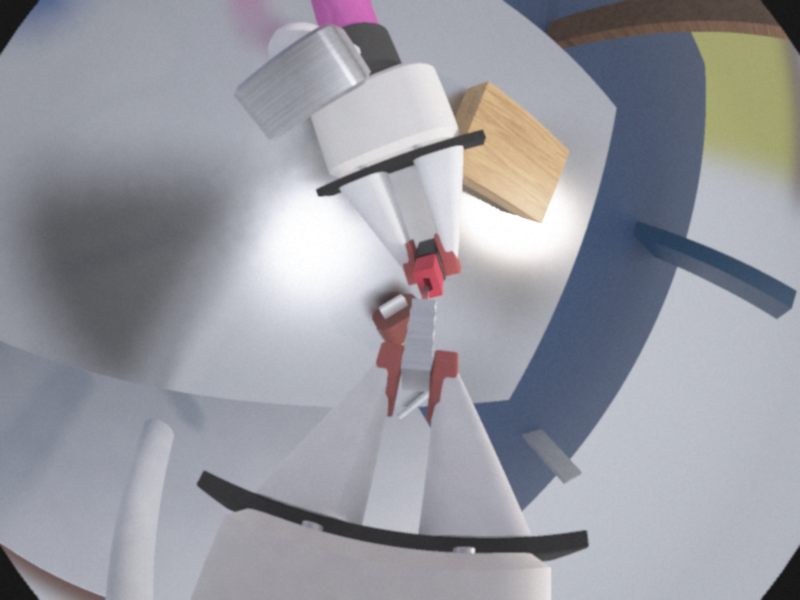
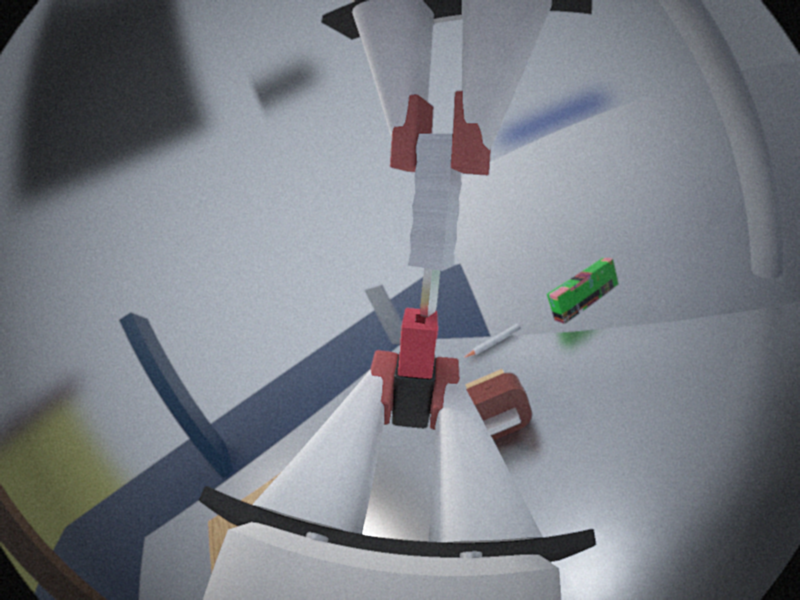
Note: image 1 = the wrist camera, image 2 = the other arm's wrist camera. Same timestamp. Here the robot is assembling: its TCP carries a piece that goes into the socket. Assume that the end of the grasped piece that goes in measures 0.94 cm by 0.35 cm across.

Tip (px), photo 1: (426, 291)
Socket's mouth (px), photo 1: (428, 284)
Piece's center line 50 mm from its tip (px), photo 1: (418, 355)
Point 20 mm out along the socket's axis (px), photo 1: (425, 303)
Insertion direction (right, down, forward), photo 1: [0.15, -0.54, 0.83]
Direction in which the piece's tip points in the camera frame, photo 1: [0.13, -0.59, 0.80]
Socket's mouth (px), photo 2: (420, 318)
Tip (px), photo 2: (427, 314)
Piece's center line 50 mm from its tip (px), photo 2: (439, 178)
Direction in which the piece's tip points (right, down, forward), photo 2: [-0.07, 0.96, 0.28]
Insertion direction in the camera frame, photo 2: [-0.06, 0.94, 0.33]
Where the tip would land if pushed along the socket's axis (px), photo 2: (427, 315)
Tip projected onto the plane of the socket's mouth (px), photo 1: (426, 290)

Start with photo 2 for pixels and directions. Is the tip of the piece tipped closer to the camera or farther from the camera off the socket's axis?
Closer

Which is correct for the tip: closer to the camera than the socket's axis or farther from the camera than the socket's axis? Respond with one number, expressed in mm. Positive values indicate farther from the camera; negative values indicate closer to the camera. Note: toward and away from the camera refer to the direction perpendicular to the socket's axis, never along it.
4

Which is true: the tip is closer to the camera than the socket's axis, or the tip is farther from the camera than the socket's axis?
Farther

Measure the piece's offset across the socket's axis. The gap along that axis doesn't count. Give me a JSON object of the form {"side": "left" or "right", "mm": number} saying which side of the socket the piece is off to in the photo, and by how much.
{"side": "right", "mm": 2}

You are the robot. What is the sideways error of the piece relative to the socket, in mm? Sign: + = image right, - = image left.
+2 mm

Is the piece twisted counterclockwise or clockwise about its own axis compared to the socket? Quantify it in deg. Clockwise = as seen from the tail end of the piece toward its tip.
Clockwise, 20 degrees

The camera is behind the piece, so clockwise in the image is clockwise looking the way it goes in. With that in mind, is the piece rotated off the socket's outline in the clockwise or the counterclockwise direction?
It's rotated off in the clockwise direction.
